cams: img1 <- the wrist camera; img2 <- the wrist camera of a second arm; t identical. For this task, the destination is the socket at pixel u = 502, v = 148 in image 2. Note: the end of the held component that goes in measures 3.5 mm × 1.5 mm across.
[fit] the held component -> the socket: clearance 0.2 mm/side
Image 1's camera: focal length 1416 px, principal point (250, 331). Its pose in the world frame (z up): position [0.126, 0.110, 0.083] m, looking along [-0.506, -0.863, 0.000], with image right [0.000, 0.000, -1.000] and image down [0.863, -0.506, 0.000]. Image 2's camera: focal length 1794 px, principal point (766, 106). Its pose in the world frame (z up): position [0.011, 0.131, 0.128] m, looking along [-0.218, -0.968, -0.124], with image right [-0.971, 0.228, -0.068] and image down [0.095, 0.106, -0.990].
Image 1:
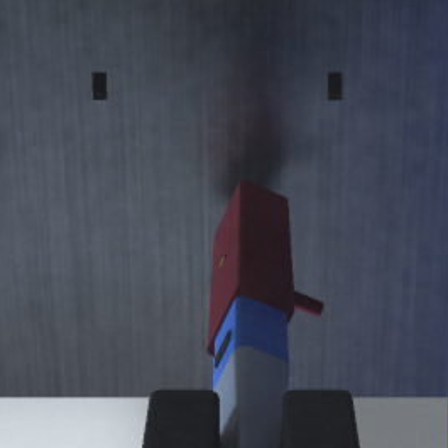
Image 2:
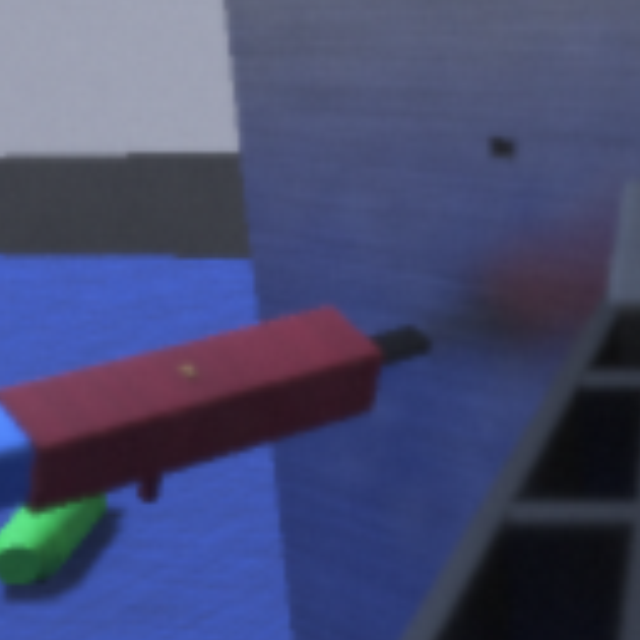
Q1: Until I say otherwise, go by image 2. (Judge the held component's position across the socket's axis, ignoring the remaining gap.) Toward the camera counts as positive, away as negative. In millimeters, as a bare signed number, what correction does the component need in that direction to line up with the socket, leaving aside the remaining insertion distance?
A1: 20.5
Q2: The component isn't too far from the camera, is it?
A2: Yes, it is.
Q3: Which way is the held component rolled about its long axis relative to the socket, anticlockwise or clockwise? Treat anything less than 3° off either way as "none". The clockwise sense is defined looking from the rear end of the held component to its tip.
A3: Clockwise
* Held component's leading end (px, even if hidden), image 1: (250, 197)
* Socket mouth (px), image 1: (99, 85)
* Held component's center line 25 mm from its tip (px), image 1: (250, 267)
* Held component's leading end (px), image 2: (421, 338)
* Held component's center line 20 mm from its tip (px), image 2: (249, 387)
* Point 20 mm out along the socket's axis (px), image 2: (323, 183)
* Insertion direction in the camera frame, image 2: [0.68, -0.14, 0.72]
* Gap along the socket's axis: 0.1 mm
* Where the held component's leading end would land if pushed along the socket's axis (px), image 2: (422, 338)
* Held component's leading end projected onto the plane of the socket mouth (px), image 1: (250, 196)
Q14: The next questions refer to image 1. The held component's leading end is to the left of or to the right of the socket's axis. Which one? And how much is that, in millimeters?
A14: 23.2 mm right
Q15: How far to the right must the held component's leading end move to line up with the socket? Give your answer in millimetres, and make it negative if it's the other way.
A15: -23.2
